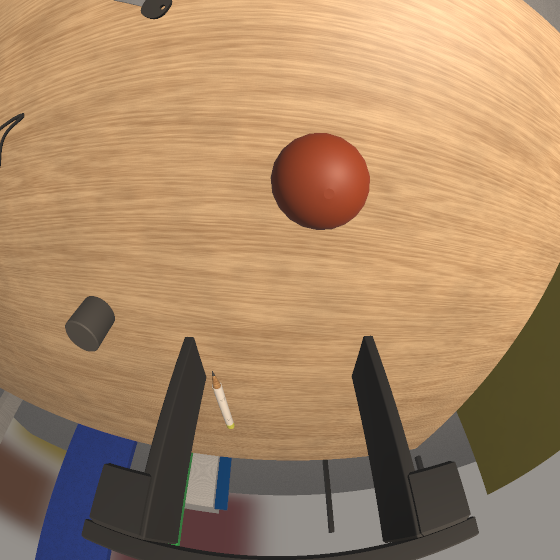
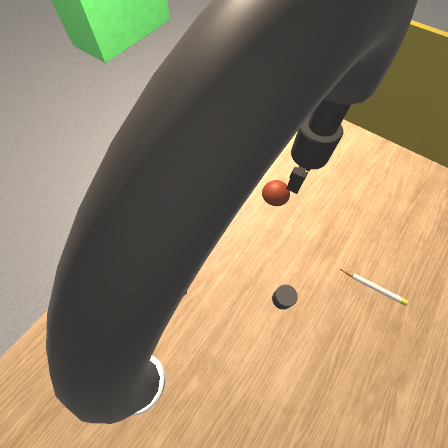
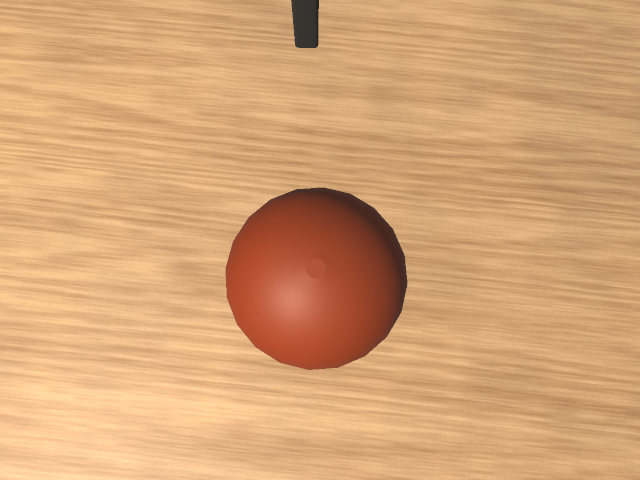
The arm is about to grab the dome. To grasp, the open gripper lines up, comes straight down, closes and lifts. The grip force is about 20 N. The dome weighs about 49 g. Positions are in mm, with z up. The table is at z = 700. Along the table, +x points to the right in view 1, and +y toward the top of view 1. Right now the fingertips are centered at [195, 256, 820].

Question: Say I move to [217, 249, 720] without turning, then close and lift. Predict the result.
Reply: The fingers miss it, and close on air.
